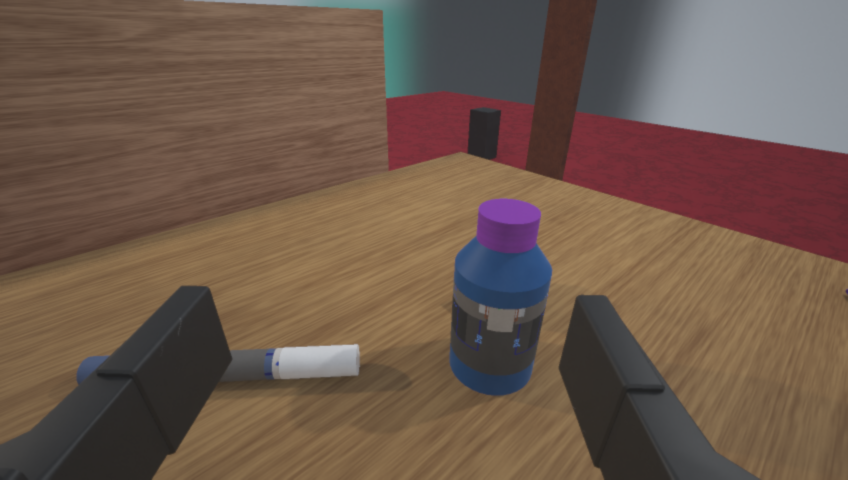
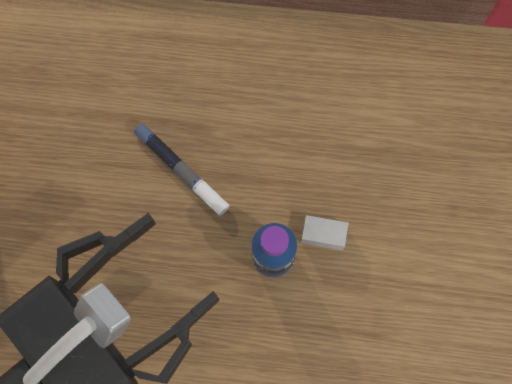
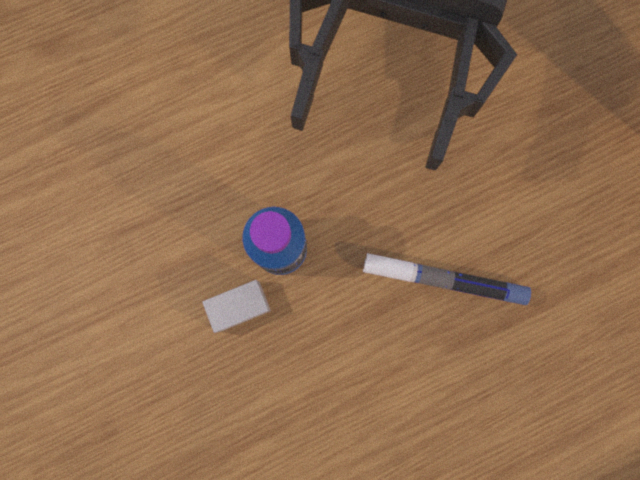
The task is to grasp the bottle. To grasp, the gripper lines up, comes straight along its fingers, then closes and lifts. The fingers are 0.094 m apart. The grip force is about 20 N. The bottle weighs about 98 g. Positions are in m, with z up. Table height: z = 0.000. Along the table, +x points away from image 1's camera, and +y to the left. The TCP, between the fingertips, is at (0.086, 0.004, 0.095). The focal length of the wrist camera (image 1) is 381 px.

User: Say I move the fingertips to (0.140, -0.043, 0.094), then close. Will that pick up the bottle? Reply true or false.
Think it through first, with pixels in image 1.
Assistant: Open fingertips: (403, 237) and (639, 241)
Their height above the table: 0.094 m
Way in: clear.
Between the pads: nothing. They close 0.011 m short of it.
Answer: false

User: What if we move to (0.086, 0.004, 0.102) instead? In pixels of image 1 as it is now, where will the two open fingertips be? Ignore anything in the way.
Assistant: (217, 307) and (570, 315)

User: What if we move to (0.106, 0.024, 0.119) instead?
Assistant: (167, 215) and (489, 221)

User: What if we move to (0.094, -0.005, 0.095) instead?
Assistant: (266, 306) and (588, 314)

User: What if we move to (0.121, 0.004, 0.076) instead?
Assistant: (277, 302) and (526, 308)

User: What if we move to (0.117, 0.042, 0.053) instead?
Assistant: (189, 352) and (424, 358)

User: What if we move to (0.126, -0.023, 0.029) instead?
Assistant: (359, 377) and (569, 383)

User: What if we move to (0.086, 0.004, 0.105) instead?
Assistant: (213, 296) and (573, 305)
